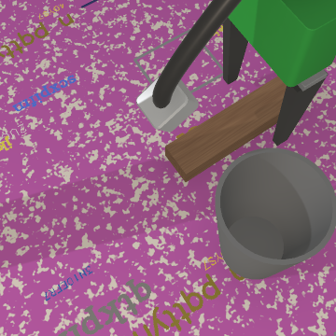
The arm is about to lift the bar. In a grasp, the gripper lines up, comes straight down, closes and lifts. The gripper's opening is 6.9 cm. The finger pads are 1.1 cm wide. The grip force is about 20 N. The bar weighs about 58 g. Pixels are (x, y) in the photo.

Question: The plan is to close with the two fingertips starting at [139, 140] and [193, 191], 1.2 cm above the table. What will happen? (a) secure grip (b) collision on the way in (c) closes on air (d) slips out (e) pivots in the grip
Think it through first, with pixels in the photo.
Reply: Way in: clear.
The fingers overlap it by 0.8 cm from their tips.
They meet a corner or a slope.
That's too steep for friction to hold.
Answer: d
